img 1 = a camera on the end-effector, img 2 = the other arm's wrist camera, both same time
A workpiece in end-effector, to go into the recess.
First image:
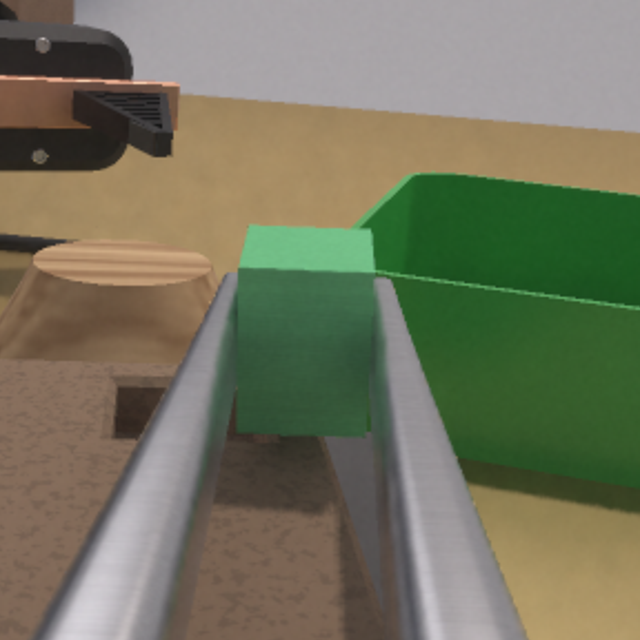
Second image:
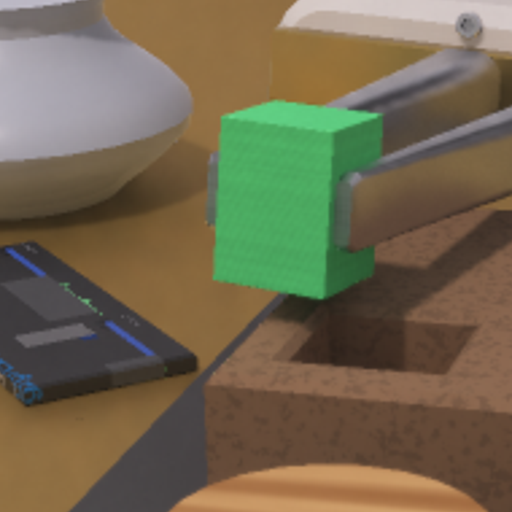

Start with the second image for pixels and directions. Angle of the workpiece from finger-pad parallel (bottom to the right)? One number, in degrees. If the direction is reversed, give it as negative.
0
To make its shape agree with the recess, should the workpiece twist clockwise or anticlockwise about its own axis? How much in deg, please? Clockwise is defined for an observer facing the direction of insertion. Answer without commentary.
anticlockwise, 8 degrees
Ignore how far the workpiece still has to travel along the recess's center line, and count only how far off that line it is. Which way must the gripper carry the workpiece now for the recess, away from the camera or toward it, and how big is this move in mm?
Toward the camera, 12.8 mm.
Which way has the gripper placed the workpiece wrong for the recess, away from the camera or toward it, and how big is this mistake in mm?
Away from the camera, 12.8 mm.
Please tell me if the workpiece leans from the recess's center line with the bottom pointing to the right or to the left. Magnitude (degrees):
left, 5 degrees
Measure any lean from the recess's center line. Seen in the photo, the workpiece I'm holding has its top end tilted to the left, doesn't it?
No
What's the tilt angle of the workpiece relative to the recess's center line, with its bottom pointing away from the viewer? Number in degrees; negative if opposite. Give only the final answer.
-4
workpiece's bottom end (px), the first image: (302, 405)
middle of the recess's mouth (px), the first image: (189, 406)
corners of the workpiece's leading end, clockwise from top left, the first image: (246, 376), (362, 380), (365, 438), (236, 433)
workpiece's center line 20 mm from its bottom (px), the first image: (307, 267)
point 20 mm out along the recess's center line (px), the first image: (196, 271)
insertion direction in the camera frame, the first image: [-0.08, 0.96, 0.26]
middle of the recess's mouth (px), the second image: (382, 337)
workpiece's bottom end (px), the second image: (294, 277)
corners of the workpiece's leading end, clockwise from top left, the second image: (213, 280), (266, 256), (373, 274), (323, 299)
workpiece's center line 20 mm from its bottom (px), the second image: (302, 135)
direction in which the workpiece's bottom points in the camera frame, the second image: [-0.04, 0.98, 0.19]
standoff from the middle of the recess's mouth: 4.3 mm
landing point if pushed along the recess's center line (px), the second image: (295, 306)
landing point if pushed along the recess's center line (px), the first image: (300, 434)
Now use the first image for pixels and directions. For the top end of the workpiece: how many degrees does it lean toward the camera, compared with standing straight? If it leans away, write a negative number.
+5°
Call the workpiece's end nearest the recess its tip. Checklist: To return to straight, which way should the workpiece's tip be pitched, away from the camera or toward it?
The tip should be pitched 5° toward the camera.
